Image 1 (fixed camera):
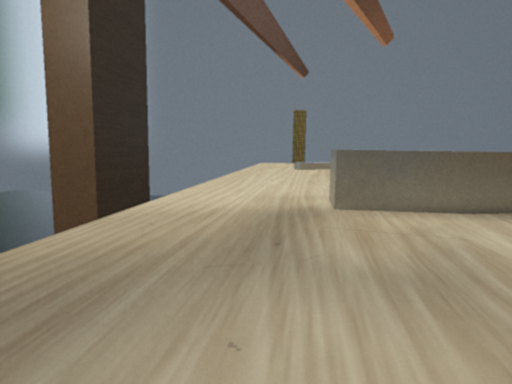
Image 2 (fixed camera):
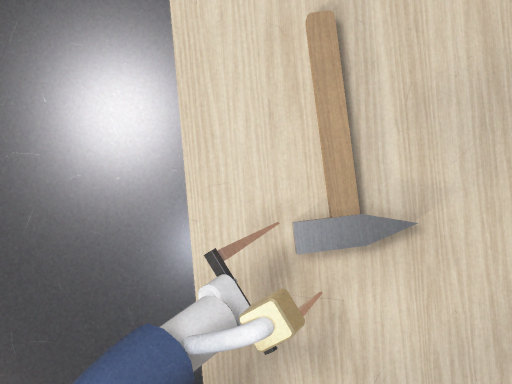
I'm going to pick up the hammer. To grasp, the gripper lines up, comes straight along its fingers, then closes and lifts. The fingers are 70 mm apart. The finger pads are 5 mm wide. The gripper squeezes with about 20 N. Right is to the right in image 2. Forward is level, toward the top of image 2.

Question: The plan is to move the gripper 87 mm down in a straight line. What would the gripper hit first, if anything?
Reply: The table
